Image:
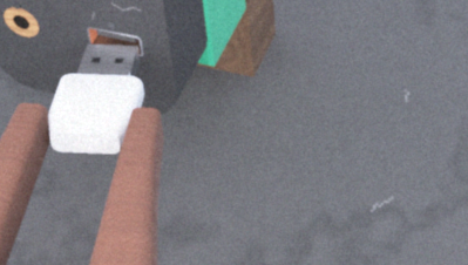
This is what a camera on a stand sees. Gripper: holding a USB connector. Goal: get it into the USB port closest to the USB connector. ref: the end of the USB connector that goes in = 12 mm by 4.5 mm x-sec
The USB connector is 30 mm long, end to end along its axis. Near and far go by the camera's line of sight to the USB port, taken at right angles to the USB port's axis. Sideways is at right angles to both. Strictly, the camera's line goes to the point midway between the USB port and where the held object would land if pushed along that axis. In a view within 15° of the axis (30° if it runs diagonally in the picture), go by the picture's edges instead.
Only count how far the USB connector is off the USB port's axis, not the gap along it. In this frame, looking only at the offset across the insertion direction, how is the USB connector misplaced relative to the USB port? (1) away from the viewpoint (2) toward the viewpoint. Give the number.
1
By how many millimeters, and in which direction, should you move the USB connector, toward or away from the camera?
1.4 mm toward the camera
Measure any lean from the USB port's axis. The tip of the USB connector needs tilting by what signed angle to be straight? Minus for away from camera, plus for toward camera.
+11°
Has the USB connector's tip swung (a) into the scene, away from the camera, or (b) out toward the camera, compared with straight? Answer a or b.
a
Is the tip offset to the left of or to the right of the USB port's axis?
Right
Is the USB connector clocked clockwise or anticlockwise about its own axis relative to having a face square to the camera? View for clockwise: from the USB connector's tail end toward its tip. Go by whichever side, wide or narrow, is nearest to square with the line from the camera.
Anticlockwise
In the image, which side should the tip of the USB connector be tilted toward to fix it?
Right
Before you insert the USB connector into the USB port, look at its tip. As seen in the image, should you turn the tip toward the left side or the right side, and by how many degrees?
The right side, 10 degrees
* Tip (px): (113, 52)
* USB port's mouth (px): (115, 41)
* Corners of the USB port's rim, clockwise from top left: (88, 28), (139, 38), (142, 55), (91, 44)
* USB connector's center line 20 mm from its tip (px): (95, 110)
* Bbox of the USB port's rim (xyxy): [88, 28, 142, 55]
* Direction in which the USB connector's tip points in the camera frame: [0.09, -0.59, 0.80]
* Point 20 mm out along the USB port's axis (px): (76, 101)
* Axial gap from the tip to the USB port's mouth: 0.17 cm
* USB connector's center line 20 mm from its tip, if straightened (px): (74, 112)
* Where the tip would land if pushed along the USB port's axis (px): (116, 47)
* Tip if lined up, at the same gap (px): (112, 46)
